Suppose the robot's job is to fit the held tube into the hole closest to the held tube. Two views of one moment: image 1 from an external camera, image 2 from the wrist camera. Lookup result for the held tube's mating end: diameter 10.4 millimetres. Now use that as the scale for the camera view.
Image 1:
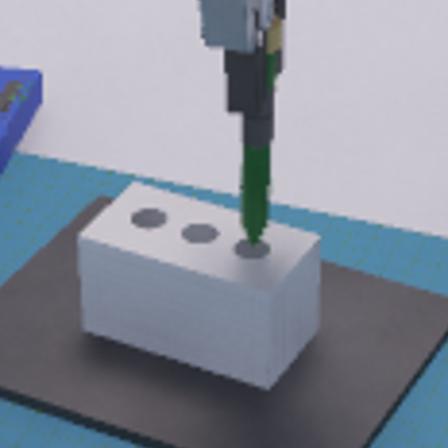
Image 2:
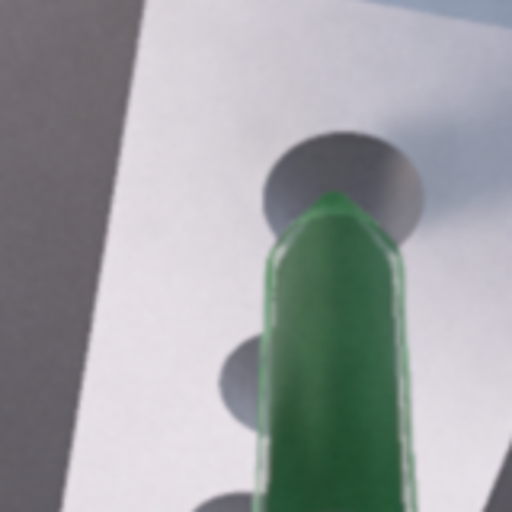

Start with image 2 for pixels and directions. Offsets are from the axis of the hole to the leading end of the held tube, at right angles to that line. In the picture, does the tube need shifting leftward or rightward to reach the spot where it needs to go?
It needs shifting rightward.
